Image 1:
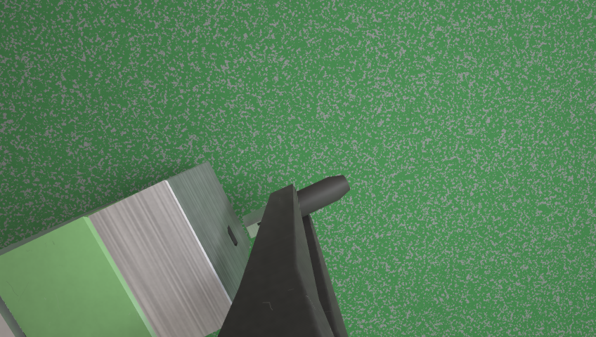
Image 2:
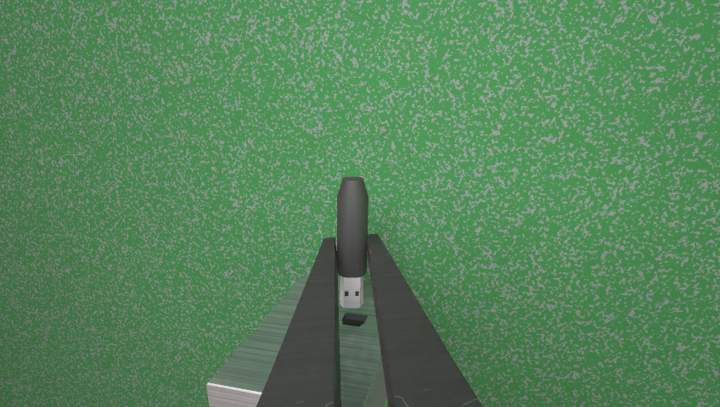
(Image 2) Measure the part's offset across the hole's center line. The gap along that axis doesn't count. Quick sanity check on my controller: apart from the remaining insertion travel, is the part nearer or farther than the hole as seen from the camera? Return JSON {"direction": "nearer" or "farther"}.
{"direction": "nearer"}
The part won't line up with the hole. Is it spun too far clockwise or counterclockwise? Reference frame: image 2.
It's spun 18° too far counterclockwise.
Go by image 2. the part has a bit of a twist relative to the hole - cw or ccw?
ccw
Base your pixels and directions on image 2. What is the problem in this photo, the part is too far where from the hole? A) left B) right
A
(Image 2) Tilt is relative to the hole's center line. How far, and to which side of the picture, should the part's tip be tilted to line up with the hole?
2° to the right
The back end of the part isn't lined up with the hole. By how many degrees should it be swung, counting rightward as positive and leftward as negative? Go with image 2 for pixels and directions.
-2°
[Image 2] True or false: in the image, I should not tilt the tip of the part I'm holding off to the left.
True
